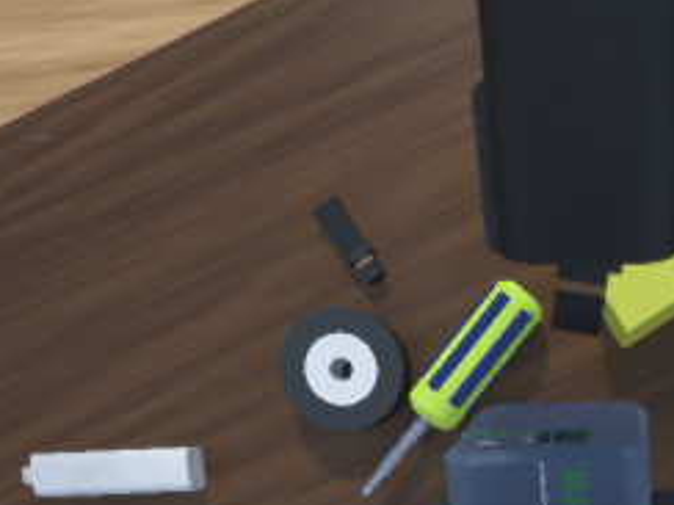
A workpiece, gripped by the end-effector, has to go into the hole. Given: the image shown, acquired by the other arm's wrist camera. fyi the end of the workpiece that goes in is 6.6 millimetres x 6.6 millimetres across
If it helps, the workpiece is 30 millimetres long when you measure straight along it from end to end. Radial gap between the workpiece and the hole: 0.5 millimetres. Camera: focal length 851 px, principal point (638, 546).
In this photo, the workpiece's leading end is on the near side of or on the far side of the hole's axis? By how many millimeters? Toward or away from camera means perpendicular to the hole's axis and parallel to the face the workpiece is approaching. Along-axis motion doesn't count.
near side, 1 mm
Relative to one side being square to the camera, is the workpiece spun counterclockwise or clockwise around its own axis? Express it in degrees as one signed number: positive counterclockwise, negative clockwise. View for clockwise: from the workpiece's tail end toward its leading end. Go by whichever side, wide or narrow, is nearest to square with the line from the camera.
0
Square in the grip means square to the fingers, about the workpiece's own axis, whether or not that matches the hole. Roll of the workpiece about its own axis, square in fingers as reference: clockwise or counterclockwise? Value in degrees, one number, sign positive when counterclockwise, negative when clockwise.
0
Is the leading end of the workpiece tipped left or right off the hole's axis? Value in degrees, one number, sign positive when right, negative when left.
-10
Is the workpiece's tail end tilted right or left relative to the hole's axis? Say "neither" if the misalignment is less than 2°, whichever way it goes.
right
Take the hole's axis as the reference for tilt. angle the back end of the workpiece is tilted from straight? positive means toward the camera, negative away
+14°
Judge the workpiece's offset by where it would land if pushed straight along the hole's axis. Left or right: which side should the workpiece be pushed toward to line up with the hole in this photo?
left
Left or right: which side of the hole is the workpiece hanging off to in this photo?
right
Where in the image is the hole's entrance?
(563, 435)
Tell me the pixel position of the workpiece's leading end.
(576, 324)
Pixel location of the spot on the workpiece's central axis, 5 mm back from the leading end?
(581, 288)
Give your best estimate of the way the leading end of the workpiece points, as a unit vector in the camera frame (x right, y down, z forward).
[-0.17, 0.81, 0.57]
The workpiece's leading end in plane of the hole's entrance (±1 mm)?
no
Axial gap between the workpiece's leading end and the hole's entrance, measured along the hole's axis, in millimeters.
16 mm
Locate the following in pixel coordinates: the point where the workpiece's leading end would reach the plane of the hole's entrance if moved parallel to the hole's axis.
(582, 436)
